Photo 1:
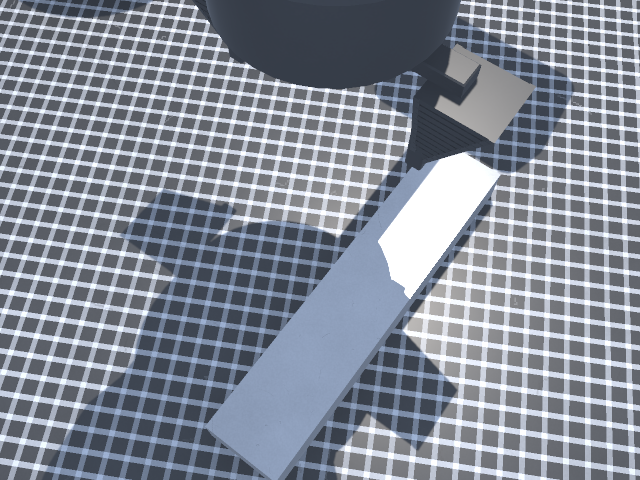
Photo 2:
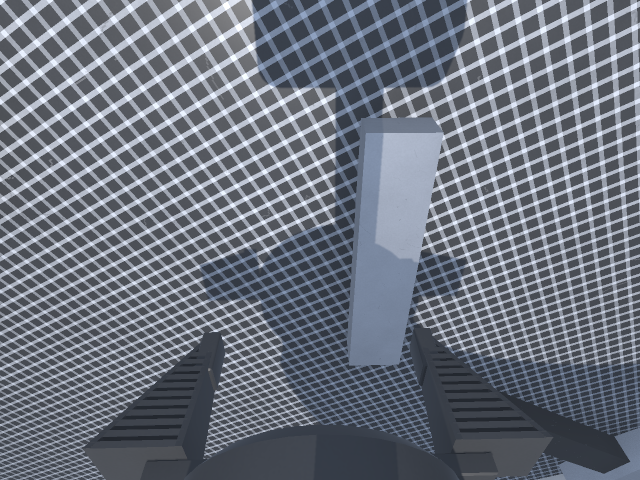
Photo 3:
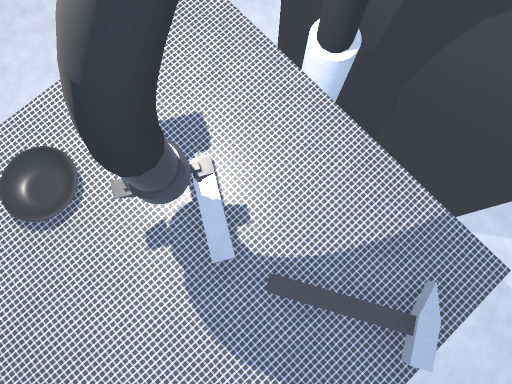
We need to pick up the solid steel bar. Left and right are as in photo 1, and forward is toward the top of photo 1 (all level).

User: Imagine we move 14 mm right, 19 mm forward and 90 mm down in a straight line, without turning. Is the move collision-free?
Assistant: No.
